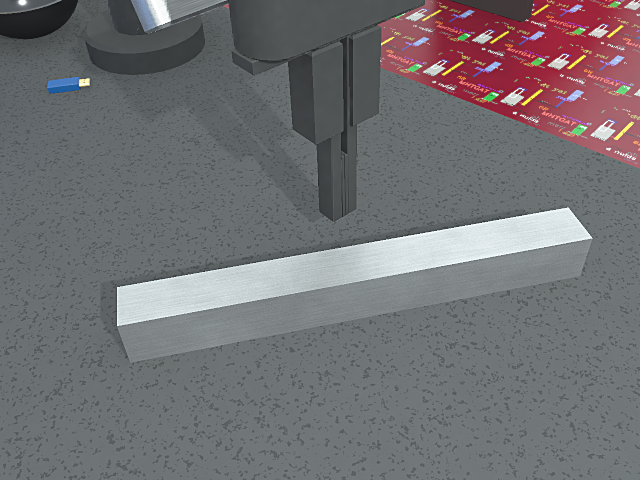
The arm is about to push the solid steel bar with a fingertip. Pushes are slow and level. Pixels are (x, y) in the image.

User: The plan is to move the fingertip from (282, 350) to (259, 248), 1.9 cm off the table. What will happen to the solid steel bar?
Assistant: It slides, and turns clockwise by about 25° (seen from above).
